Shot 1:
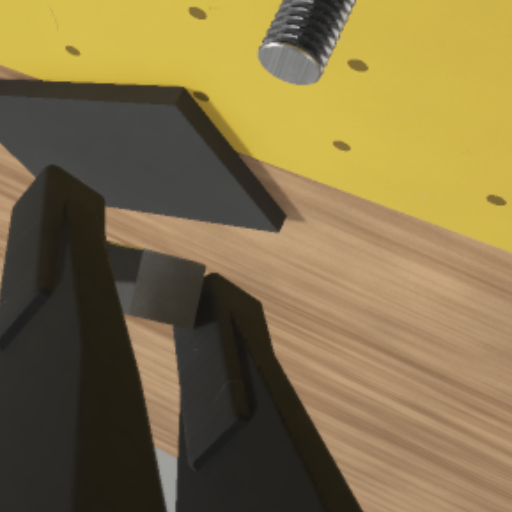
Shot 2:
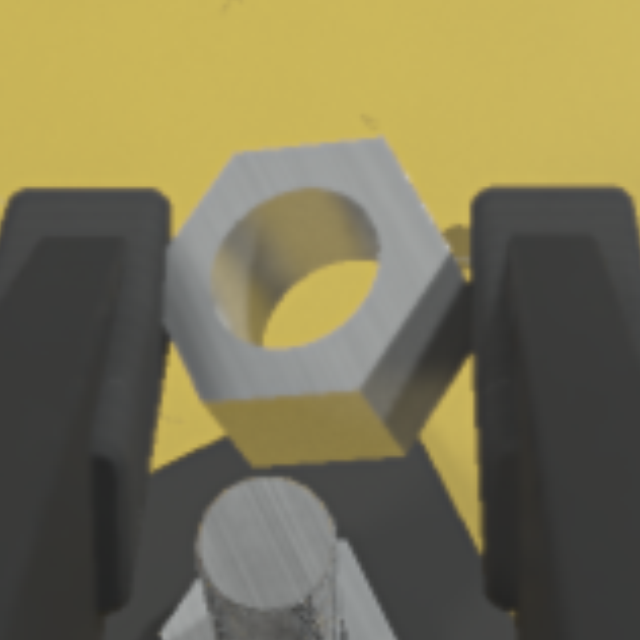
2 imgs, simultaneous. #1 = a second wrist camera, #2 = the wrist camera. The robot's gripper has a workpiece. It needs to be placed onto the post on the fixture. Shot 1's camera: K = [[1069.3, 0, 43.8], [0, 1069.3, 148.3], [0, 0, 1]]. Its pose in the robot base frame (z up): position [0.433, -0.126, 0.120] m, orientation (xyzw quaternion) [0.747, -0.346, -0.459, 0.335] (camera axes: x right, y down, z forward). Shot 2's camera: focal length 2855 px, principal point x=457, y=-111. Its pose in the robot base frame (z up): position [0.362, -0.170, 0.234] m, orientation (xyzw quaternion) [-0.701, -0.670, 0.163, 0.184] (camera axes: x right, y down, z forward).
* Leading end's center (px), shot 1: x=146, y=252
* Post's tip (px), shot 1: x=288, y=66
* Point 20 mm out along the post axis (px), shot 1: x=233, y=181
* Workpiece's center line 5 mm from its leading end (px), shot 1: x=138, y=289
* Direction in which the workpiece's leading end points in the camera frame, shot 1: [0.23, -0.97, 0.12]
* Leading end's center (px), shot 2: x=343, y=337
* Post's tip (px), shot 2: x=265, y=542
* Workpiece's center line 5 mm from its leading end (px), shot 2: x=315, y=296
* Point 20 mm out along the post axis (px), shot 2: x=252, y=454
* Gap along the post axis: 3.47 cm
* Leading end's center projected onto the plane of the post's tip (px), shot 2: x=351, y=508
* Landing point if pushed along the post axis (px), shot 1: x=247, y=47
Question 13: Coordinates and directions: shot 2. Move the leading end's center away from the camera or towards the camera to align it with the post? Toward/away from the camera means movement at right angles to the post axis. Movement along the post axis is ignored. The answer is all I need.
Towards
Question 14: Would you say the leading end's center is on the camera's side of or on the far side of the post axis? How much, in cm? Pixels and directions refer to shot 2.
Far side, 0.17 cm
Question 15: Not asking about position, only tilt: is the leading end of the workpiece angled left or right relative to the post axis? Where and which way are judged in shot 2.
Right
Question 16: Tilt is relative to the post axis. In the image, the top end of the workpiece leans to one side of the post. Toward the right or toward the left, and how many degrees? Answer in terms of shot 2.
Toward the left, 17°
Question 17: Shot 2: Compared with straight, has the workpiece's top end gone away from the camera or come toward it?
Away
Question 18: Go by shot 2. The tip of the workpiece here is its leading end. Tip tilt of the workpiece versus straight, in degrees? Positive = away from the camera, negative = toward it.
-11°
